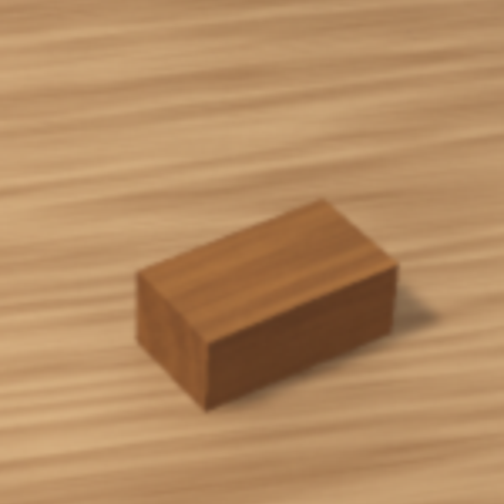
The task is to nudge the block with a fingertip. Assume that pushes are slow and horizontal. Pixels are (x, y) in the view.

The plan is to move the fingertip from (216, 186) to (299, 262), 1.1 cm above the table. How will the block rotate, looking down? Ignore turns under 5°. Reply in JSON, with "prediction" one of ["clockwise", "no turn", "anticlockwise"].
{"prediction": "clockwise"}
